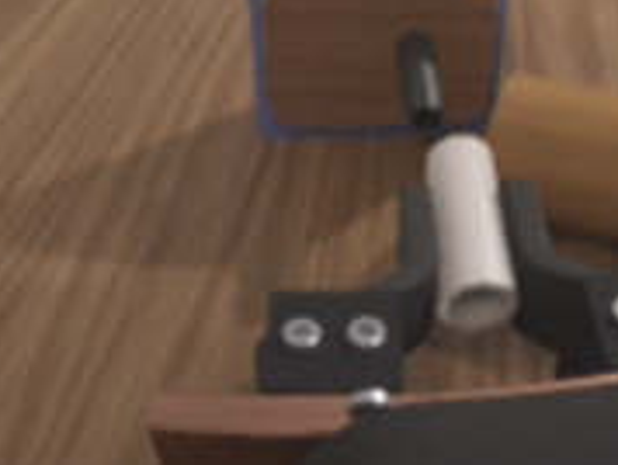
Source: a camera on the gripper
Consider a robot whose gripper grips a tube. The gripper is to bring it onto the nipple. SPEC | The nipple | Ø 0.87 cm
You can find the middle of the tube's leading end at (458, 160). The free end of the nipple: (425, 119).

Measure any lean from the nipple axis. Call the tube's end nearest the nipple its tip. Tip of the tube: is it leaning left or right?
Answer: Right.
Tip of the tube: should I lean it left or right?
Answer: Left.
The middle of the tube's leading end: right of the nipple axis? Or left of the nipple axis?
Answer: Right
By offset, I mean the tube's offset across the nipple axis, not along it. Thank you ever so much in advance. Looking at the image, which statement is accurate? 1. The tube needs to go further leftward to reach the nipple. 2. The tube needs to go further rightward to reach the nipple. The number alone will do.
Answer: 1
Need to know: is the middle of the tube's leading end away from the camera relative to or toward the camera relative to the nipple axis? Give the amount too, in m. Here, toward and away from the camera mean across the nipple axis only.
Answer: Toward, 0.0002 m
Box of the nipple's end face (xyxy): [408, 105, 442, 132]
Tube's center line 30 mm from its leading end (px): (475, 284)
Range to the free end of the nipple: 16.0 cm
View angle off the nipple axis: 38°
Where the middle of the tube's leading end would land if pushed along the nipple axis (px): (449, 113)
